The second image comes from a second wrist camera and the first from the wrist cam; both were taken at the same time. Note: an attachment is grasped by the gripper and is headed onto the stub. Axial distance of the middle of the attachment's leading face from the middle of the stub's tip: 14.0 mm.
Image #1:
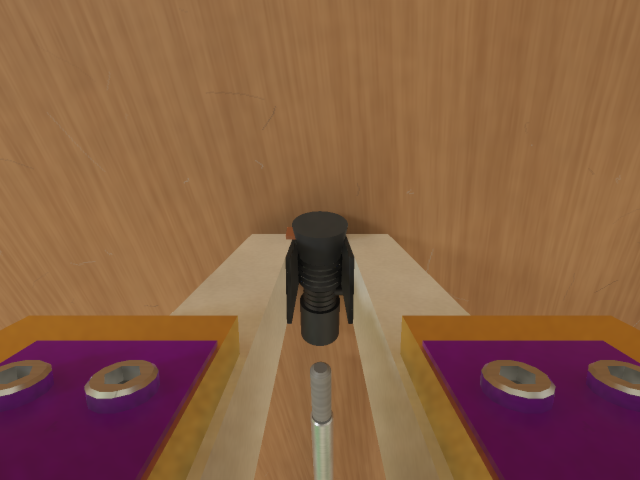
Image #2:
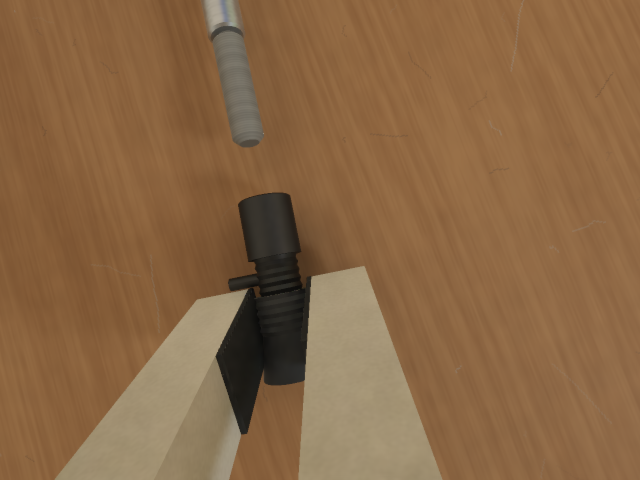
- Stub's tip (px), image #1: [320, 367]
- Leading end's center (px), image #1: [320, 332]
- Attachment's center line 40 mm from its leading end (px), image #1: [320, 238]
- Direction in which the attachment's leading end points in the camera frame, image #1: [0.00, 0.86, 0.52]
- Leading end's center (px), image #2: [264, 199]
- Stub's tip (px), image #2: [249, 143]
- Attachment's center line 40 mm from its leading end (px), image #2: [293, 352]
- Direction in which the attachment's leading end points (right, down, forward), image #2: [-0.20, -0.98, 0.09]
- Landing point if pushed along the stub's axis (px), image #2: [253, 149]
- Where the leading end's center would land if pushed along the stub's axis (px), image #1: [320, 358]

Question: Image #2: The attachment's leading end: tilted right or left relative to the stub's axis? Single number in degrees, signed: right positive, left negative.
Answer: +1

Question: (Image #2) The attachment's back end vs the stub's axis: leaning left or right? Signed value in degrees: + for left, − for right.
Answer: +1

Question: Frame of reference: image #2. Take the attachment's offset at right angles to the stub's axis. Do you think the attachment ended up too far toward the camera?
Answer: No

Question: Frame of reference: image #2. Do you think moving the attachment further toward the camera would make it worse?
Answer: No

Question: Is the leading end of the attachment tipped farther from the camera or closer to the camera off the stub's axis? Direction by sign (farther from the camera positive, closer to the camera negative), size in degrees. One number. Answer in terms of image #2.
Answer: 0
